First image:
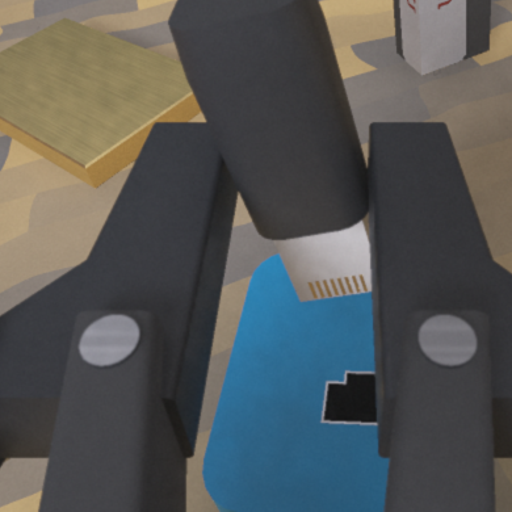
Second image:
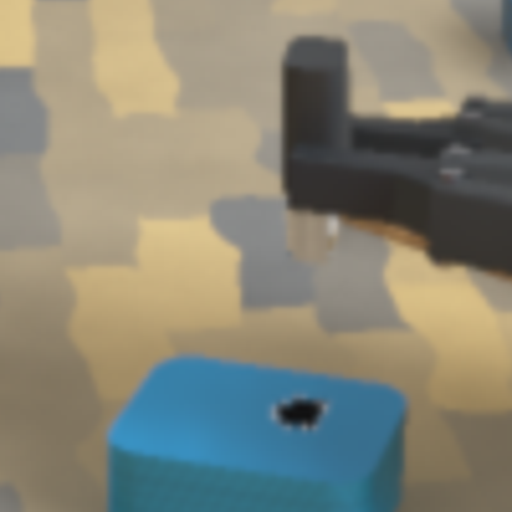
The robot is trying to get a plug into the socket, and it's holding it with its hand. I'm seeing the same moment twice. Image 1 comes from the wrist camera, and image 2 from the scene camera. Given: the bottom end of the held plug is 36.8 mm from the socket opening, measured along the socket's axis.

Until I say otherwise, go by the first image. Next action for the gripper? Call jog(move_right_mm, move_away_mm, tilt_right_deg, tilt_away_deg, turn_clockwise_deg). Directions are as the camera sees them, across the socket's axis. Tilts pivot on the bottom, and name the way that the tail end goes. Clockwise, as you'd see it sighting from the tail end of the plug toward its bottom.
jog(-1.0, 1.4, 6, -2, 6)

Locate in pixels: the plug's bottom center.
(342, 278)

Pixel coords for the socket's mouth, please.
(359, 402)

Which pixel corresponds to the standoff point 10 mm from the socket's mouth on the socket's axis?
(353, 372)

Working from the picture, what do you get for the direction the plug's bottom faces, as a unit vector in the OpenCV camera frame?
[0.23, 0.75, 0.62]

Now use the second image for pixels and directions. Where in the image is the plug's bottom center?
(316, 248)

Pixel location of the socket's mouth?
(303, 413)

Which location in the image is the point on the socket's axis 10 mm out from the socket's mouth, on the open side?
(305, 369)

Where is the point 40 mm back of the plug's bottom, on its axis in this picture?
(315, 70)

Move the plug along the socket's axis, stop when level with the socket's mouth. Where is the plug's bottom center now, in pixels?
(310, 411)

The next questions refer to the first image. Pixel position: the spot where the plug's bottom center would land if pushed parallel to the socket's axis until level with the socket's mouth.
(366, 409)

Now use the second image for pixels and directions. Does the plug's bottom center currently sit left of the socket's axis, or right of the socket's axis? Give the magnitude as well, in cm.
Right, 0.1 cm

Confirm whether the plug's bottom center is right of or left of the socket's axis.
Right
